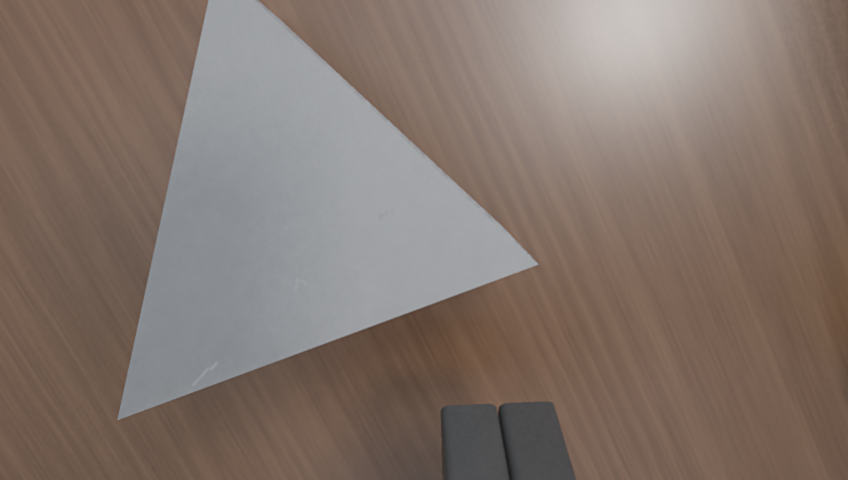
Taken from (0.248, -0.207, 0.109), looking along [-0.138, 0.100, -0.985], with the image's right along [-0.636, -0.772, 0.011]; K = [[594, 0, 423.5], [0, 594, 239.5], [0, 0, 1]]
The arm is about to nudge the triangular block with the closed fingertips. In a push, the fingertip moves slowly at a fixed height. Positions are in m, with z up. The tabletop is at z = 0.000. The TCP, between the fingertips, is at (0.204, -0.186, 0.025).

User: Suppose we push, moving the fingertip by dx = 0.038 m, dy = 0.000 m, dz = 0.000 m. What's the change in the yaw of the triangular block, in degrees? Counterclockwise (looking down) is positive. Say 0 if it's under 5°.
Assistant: 0

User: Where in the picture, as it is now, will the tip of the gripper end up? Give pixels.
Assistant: (335, 262)

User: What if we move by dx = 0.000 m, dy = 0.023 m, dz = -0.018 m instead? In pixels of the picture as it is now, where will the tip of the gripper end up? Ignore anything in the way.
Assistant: (388, 471)

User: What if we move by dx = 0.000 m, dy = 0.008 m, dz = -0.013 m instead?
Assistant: (452, 438)

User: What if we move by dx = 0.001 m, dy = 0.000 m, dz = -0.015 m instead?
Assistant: (481, 403)
